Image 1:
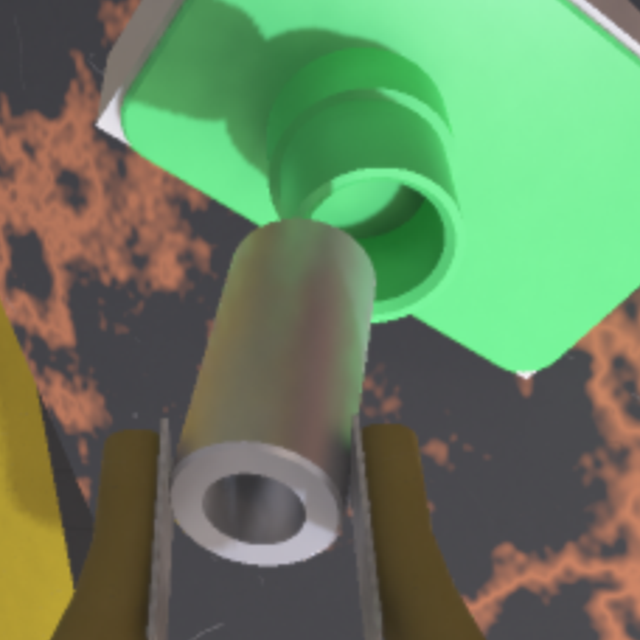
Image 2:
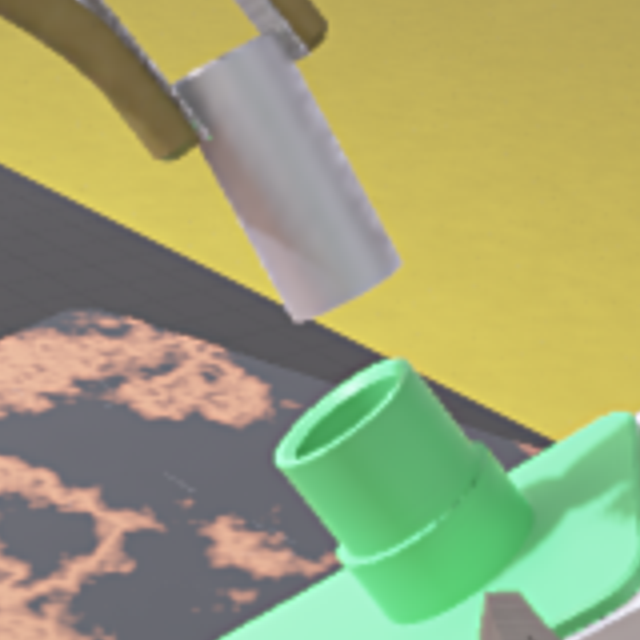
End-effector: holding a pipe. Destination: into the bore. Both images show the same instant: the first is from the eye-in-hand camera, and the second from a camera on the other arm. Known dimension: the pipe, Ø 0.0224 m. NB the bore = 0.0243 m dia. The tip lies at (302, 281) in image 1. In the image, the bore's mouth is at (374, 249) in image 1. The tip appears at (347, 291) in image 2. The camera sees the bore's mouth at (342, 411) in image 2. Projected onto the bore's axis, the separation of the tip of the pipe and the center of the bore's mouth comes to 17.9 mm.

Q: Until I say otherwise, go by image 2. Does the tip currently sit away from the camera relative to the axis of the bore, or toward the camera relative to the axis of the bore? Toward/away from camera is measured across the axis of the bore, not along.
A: toward

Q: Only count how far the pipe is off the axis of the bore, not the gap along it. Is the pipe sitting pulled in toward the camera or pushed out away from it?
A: Pulled in toward the camera, 3 mm.
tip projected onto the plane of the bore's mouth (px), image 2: (405, 367)

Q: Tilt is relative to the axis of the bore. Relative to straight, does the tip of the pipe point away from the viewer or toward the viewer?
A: toward

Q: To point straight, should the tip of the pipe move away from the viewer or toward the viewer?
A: away
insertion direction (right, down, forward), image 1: [-0.03, -0.72, 0.69]
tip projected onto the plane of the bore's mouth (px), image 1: (297, 216)
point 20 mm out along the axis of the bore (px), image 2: (276, 328)
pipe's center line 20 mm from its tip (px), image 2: (295, 194)
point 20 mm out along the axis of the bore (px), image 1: (385, 323)
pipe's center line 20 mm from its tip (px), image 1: (284, 365)

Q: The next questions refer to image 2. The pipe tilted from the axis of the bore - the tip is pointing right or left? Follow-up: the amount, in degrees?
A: left, 9°

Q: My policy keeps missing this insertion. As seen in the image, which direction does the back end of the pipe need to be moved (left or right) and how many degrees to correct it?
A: Left, 9 degrees

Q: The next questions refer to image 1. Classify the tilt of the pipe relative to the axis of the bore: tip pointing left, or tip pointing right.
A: right

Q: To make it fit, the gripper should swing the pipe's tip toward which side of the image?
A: Left
